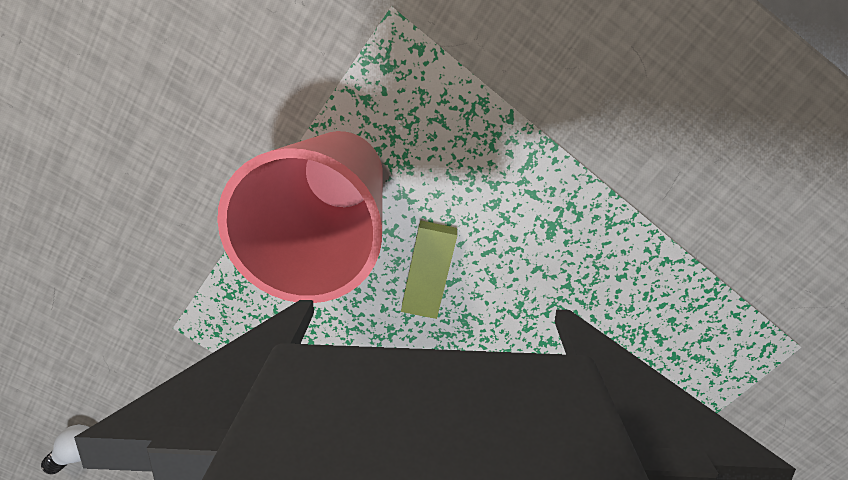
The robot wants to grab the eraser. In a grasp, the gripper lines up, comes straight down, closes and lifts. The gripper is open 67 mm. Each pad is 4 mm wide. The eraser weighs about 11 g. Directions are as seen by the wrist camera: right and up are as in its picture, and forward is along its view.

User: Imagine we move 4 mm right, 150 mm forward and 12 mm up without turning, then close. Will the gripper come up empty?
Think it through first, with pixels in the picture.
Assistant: Open fingertips: [377, 251] and [495, 255]
Their height above the table: 4 mm
Way in: clear.
The fingers overlap it by 8 mm from their tips.
Width at the pads: 22 mm
Once gripped, the pads press on it about 10° from head-on.
Weight: about 11 g
Center of mass: [428, 270], 10 mm horizontally from the middle of where it's gripped
The pads can hold that.
Answer: No.
